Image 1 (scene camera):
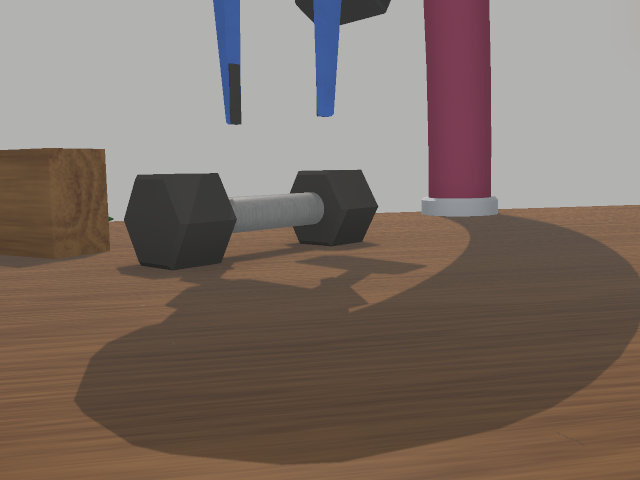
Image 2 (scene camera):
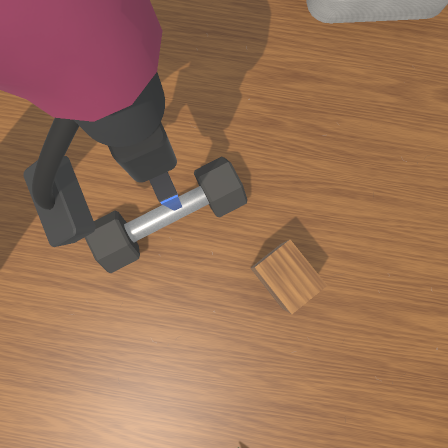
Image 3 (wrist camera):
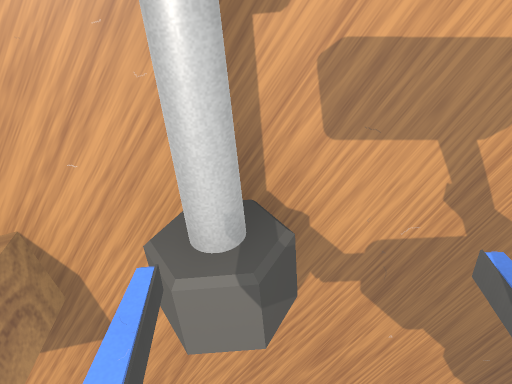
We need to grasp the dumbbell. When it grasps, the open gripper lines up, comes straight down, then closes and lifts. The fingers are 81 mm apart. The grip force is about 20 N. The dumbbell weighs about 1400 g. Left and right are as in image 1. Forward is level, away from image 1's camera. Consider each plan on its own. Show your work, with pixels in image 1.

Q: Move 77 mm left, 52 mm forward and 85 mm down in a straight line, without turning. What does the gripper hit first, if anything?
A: Path of the gripper's tip: (276, 120) to (177, 246)
Height above the table: 88 mm to 4 mm
After 85 mm, a finger hits the dumbbell at (238, 211).
Answer: The dumbbell

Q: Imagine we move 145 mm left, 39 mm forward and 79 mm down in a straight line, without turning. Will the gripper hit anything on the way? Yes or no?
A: Path of the gripper's tip: (276, 120) to (77, 241)
Height above the table: 88 mm to 9 mm
After 72 mm, a finger hits the dumbbell at (218, 175).
Answer: Yes

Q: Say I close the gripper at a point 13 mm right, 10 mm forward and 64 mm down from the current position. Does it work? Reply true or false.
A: Open fingertips: (259, 217) and (345, 222)
Their height above the table: 25 mm
Way in: a finger hits the dumbbell at (263, 196).
Answer: false

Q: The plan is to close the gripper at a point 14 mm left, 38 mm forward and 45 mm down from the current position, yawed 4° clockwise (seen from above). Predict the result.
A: Open fingertips: (228, 189) and (299, 191)
Their height above the table: 43 mm
Way in: clear.
Between the pads: nothing. They close 3 mm short of it.
Answer: The fingers miss it, and close on air.

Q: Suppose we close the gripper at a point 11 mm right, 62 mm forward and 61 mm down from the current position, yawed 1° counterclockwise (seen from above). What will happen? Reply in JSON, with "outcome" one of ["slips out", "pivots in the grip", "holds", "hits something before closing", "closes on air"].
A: Open fingertips: (262, 208) and (340, 212)
Their height above the table: 27 mm
Way in: clear.
The fingers overlap it by 13 mm from their tips.
Width at the pads: 23 mm
Once gripped, the pads press on it head-on.
Weight: about 1400 g
Center of mass: (263, 212), 35 mm horizontally from the middle of where it's gripped
That's more twist than the pads can resist.
Answer: {"outcome": "pivots in the grip"}
